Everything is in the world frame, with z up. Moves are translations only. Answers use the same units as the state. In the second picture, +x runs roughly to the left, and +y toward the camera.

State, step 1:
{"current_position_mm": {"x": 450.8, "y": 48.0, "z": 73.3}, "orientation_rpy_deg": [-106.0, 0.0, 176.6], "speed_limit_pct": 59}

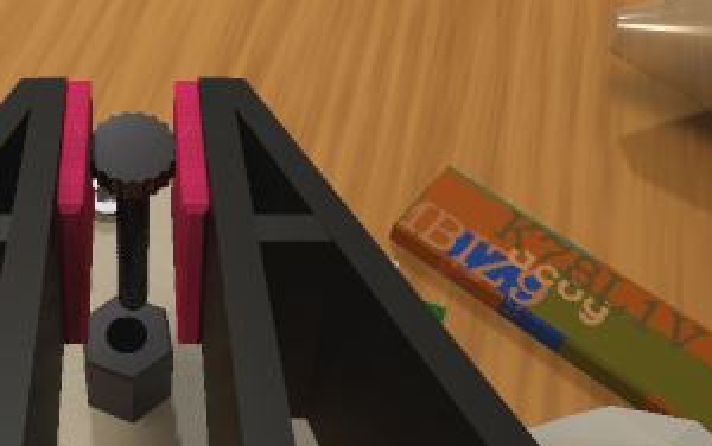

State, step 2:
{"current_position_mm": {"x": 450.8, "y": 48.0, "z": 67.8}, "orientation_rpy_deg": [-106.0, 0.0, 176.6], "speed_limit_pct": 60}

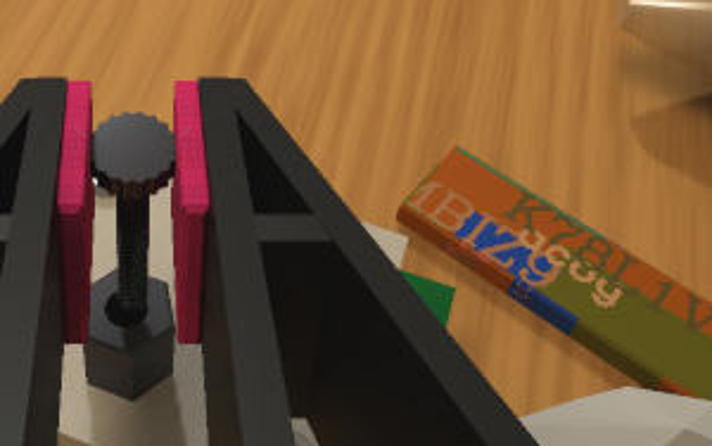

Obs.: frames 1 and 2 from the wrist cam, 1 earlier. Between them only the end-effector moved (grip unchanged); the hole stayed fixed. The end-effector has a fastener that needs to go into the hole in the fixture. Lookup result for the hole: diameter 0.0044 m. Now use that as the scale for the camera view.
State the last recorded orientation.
[-106.0, 0.0, 176.6]

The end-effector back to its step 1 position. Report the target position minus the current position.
{"x": 0.0, "y": 0.0, "z": 5.5}

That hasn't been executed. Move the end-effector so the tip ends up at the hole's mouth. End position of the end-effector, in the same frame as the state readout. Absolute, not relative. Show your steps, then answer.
Now at {"x": 450.8, "y": 48.0, "z": 67.8}
Move by {"x": 0.6, "y": -0.2, "z": -2.2}
x: 450.8 + 0.6 = 451.4
y: 48.0 - 0.2 = 47.8
z: 67.8 - 2.2 = 65.6
So: {"x": 451.4, "y": 47.8, "z": 65.6}
